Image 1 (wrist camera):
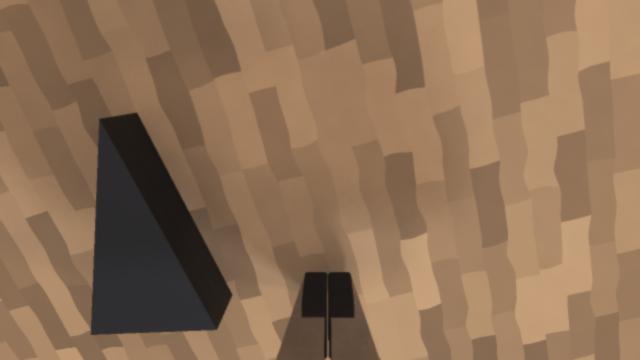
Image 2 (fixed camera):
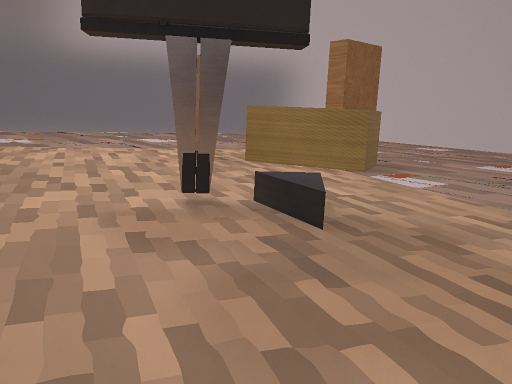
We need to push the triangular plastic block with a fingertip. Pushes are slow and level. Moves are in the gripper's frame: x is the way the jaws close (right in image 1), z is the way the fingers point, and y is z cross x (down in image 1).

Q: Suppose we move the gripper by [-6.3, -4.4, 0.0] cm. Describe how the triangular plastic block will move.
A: It slides, and turns counterclockwise by about 30° (seen from above).

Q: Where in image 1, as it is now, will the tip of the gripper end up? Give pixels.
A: [106, 154]

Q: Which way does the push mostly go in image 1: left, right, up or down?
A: left
